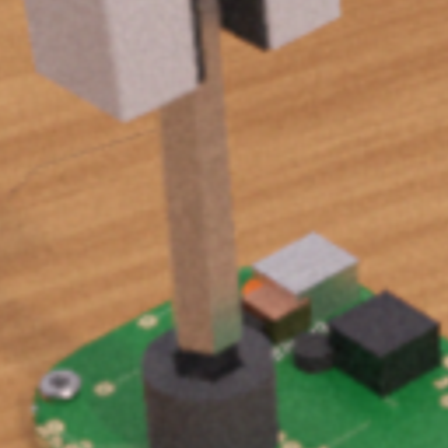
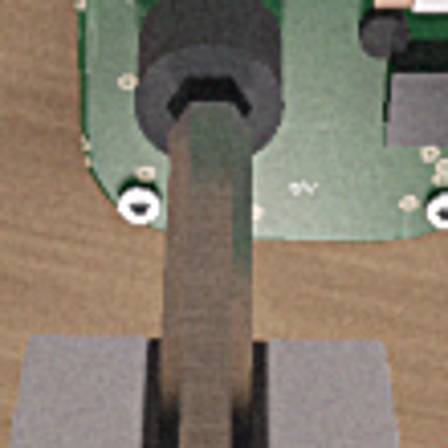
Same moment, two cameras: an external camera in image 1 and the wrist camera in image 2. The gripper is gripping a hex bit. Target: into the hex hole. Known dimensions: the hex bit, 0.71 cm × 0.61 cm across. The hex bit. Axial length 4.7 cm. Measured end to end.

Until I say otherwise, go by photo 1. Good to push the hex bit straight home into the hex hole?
Yes. It's lined up and straight, so guide it straight in.
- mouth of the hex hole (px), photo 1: (207, 360)
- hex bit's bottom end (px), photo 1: (208, 335)
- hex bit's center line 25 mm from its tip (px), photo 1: (190, 117)
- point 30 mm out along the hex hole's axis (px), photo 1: (186, 99)
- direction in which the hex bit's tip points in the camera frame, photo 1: [0.10, 0.87, 0.49]
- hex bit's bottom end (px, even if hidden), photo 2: (211, 128)
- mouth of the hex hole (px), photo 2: (209, 107)
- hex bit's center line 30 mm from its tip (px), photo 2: (206, 368)
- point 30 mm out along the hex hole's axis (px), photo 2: (204, 340)
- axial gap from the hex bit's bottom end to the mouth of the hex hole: 2.9 mm
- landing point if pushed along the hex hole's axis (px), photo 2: (211, 108)
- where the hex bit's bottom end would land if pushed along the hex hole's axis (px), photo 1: (210, 359)
